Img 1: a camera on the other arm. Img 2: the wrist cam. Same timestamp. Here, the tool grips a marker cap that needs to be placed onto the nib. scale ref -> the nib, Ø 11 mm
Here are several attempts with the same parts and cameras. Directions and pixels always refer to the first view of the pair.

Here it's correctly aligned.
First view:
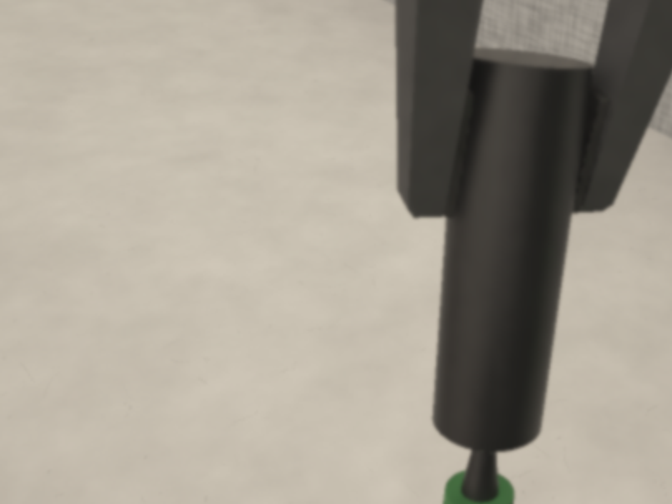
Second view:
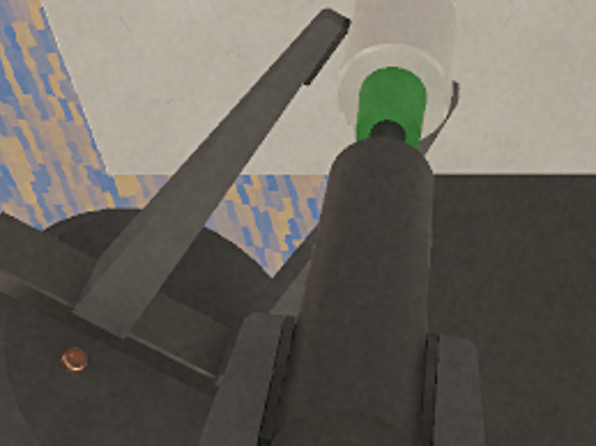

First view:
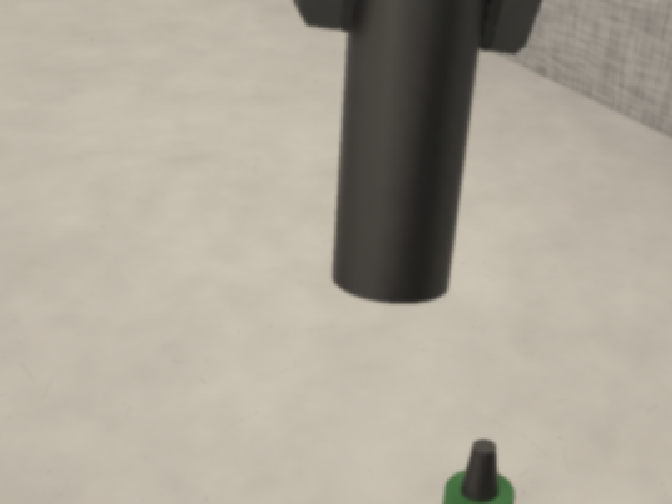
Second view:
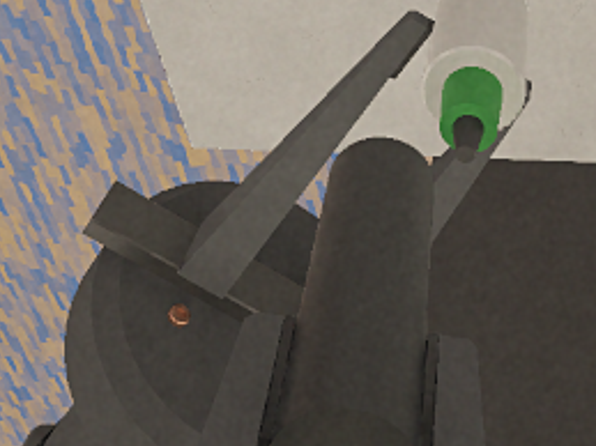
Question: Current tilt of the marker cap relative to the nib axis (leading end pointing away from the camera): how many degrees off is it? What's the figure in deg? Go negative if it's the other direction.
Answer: -3

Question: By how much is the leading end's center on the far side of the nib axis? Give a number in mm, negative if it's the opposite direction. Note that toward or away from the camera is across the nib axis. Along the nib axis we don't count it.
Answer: 3.8

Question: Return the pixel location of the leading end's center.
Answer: [390, 283]

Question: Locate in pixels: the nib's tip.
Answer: [484, 446]

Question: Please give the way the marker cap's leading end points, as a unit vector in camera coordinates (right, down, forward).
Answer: [-0.15, 0.92, 0.37]

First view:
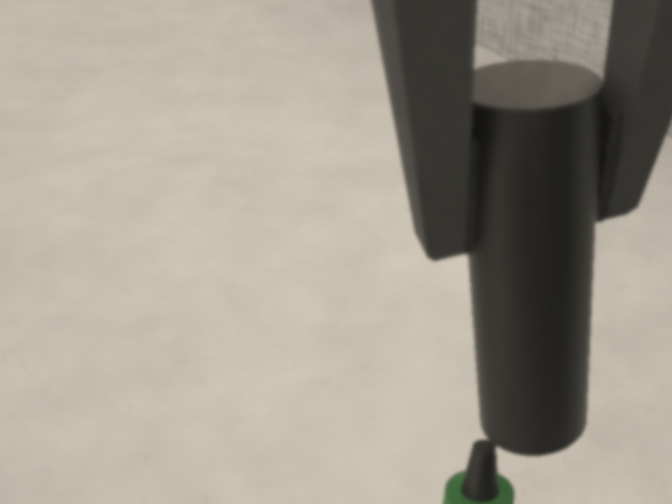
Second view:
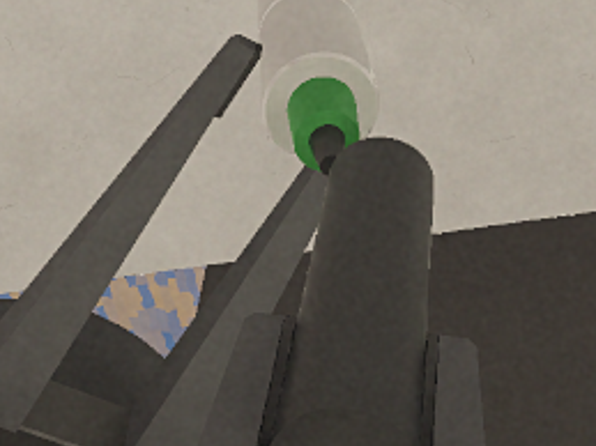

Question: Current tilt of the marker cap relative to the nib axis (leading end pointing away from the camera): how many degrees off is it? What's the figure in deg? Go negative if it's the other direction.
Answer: 12

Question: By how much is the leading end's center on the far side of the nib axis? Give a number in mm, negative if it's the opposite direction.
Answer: 2.9

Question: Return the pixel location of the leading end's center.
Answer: [533, 418]

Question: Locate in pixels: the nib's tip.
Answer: [484, 446]

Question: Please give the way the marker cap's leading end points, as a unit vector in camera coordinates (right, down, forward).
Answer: [0.03, 0.81, 0.59]

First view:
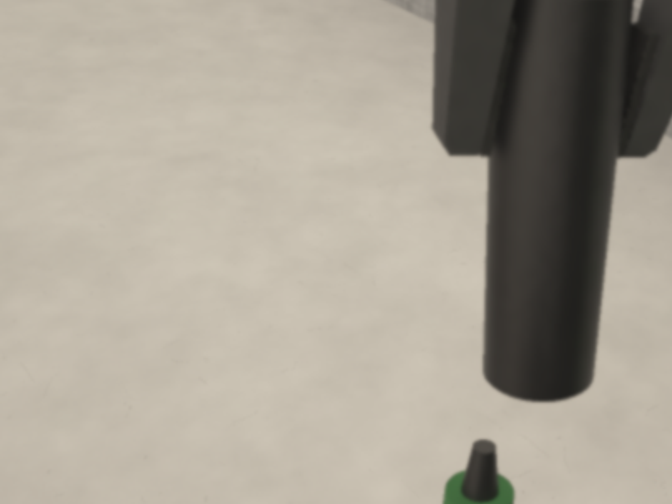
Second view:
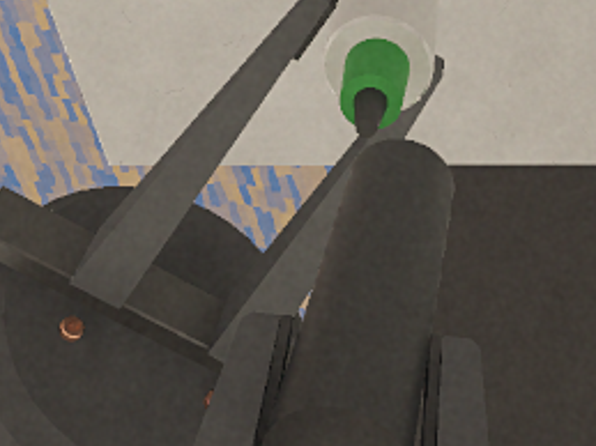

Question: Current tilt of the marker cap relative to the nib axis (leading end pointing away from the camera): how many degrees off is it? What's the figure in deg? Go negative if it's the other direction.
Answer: 2

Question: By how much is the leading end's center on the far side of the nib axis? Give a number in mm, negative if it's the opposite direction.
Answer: 2.1

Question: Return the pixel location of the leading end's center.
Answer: [538, 372]

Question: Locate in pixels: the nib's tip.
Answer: [484, 446]

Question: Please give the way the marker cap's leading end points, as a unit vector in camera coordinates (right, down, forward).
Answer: [-0.04, 0.89, 0.46]

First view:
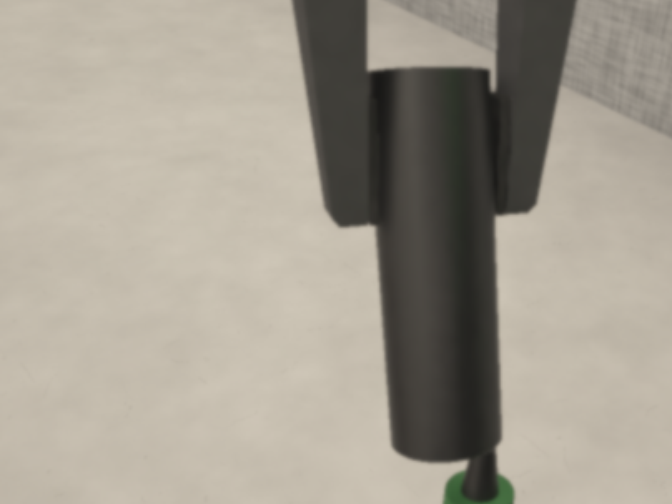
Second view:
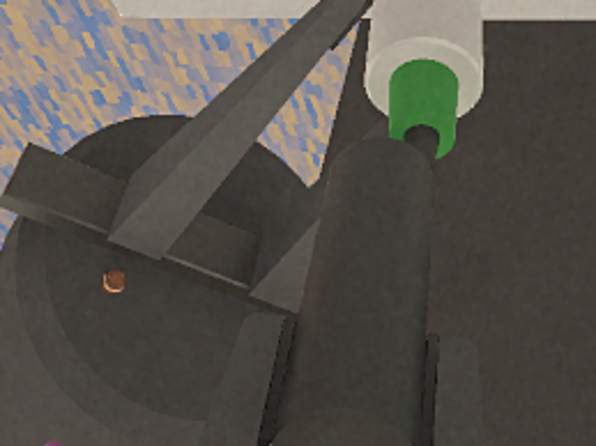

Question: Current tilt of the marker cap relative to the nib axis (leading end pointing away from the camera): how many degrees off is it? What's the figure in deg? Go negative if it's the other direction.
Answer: -11

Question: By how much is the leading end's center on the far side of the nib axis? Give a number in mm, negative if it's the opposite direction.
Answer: -1.9

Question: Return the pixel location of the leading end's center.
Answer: [447, 440]

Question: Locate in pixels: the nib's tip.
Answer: [484, 446]

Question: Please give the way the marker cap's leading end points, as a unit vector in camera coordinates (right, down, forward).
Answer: [0.03, 0.97, 0.25]
